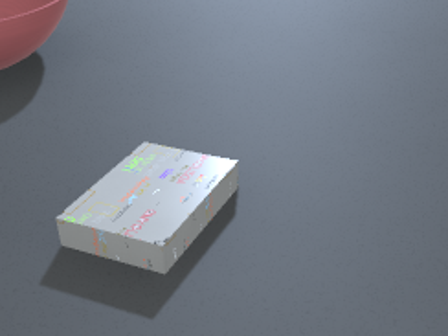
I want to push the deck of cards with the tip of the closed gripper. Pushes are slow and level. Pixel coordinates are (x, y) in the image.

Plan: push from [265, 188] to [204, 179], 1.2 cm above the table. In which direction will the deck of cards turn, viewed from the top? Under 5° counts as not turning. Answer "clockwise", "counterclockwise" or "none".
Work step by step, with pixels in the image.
In the image, it goes mostly left.
The center of mass is at [153, 201]. Projected to the push's height, it's at [152, 194].
The push's line passes above the center of mass.
Pushing left, above the center of mass, turns it counterclockwise.
Answer: counterclockwise
